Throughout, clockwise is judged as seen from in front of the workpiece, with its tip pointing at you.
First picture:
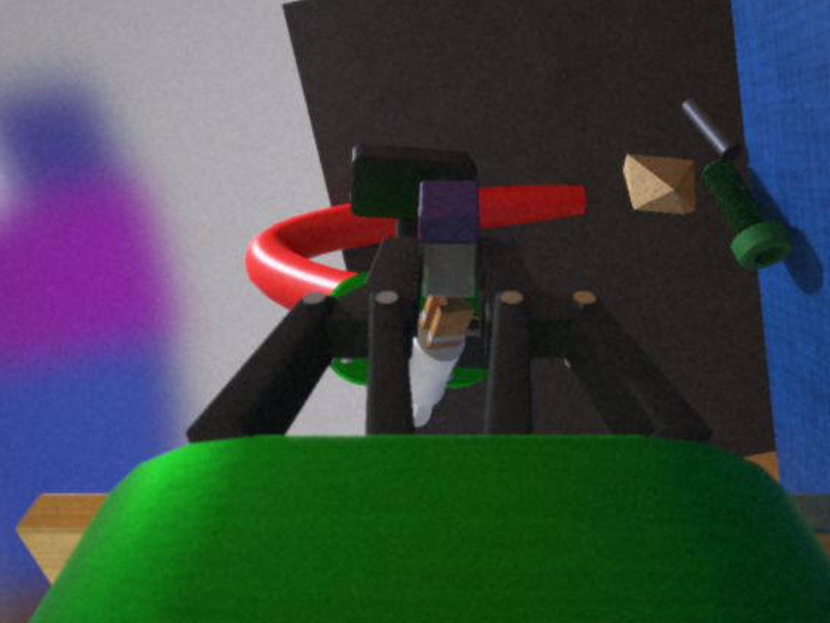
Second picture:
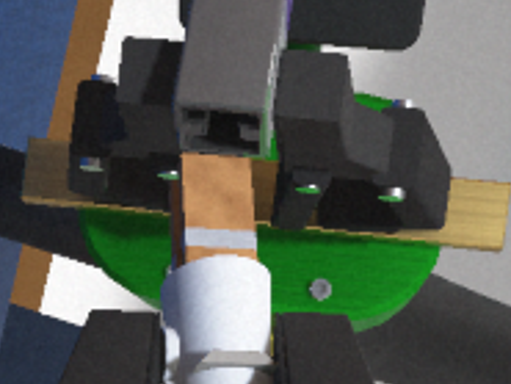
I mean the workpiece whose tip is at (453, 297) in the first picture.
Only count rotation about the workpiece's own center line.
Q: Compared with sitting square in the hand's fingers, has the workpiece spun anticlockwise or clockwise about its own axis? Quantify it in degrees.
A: anticlockwise, 13°
